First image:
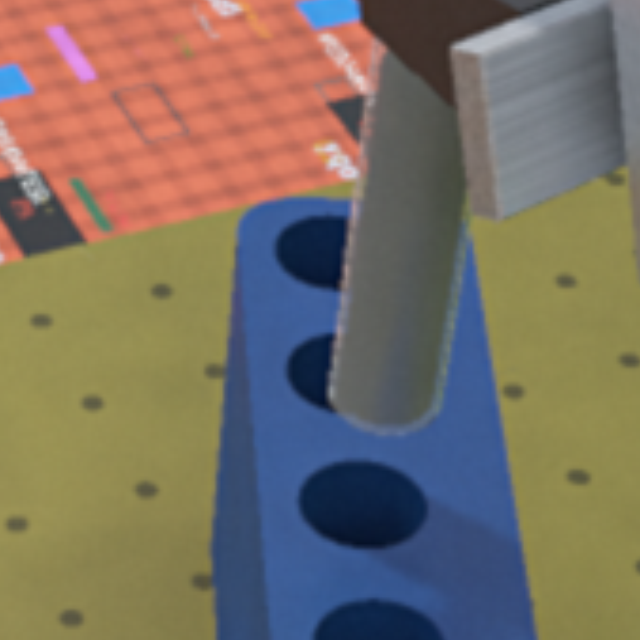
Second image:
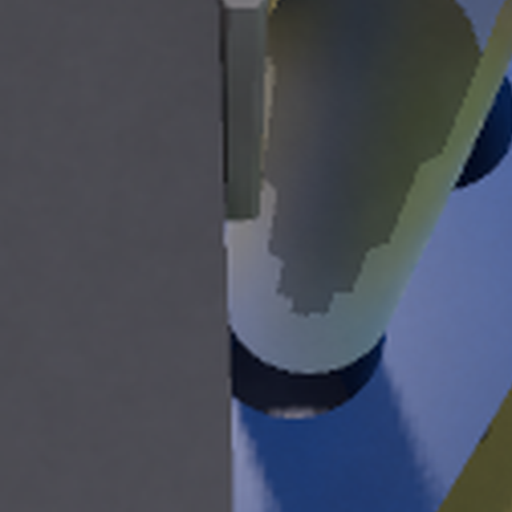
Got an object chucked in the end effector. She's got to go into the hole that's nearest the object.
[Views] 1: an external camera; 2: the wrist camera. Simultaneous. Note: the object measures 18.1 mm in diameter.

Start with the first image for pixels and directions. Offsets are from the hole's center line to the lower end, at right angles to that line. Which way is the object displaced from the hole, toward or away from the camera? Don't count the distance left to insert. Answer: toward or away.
toward
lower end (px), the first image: [384, 401]
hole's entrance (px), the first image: [362, 504]
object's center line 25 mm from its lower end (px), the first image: [402, 279]
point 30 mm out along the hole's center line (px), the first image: [381, 367]
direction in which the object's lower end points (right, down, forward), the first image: [-0.04, 0.65, 0.76]
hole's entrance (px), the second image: [293, 329]
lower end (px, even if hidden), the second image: [308, 292]
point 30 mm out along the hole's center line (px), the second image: [310, 262]
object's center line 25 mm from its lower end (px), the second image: [327, 223]
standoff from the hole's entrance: 23.8 mm
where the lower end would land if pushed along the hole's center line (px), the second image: [295, 342]
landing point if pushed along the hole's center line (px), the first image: [369, 509]
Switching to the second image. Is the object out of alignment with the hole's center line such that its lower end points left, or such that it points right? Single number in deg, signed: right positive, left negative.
0
